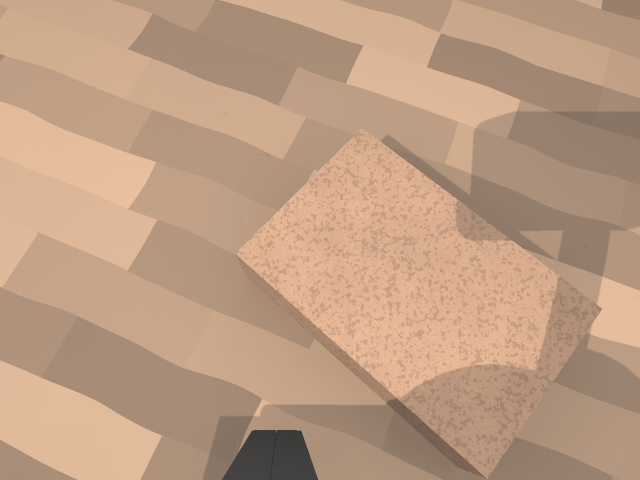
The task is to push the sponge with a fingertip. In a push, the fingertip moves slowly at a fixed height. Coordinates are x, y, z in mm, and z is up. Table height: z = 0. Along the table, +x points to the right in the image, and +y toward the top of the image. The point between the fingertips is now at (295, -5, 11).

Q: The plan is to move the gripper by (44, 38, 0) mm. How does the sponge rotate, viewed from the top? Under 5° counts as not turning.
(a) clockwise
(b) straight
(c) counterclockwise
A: c
